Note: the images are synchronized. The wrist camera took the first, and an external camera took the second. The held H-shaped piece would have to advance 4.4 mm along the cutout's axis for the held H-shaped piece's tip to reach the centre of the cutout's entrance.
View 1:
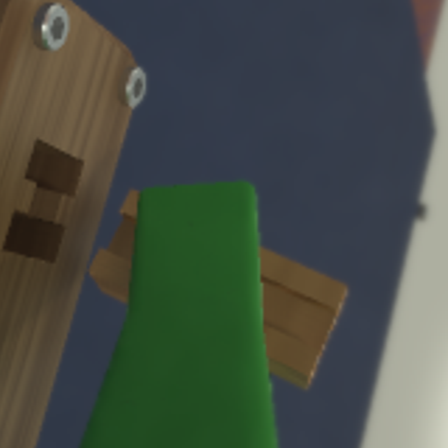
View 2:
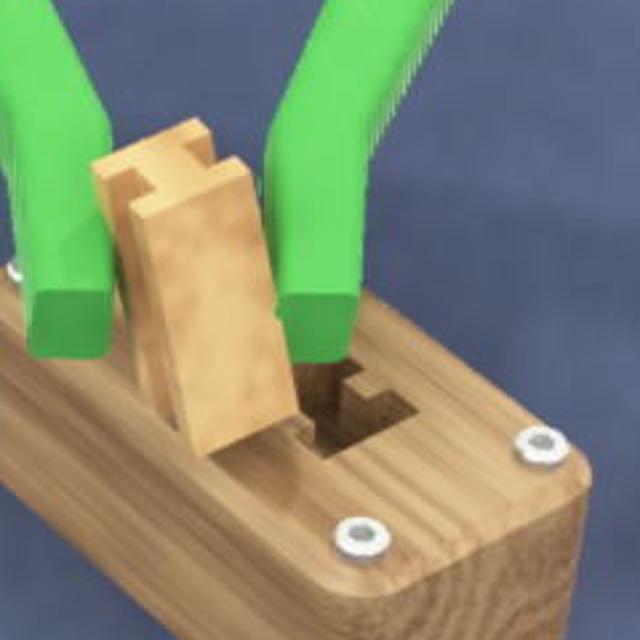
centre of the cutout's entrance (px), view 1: [45, 203]
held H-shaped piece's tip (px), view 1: [116, 241]
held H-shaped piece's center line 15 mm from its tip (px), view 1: [220, 289]
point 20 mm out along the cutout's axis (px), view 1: [197, 241]
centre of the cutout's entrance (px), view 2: [329, 402]
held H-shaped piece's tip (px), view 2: [221, 406]
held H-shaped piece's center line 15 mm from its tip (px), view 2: [195, 287]
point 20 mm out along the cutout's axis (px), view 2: [346, 246]
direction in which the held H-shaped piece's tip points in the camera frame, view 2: [0.20, 0.79, 0.58]
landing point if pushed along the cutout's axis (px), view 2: [218, 439]
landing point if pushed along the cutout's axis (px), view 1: [87, 234]
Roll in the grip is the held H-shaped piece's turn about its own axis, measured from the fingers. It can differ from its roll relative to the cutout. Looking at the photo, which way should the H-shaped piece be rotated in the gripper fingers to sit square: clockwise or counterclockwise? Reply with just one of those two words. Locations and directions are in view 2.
clockwise
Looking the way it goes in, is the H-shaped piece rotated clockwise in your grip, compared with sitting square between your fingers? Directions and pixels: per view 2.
No
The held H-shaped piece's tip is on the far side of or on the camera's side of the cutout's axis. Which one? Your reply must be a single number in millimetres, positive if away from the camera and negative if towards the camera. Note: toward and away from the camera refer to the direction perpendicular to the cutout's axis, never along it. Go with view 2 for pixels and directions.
-8
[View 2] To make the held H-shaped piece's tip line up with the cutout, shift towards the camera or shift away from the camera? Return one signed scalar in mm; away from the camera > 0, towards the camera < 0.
8
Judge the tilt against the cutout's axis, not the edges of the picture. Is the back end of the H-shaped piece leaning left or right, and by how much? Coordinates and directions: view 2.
Left, 14°
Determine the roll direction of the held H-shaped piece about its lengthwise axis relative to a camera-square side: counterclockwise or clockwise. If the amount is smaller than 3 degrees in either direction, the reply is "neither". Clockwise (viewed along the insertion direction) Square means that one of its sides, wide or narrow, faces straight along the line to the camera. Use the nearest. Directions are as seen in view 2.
counterclockwise
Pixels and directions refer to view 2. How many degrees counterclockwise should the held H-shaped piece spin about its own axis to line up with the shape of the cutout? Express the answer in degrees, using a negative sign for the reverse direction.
12
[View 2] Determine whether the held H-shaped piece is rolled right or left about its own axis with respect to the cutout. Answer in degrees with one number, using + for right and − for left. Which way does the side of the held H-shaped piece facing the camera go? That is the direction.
-12
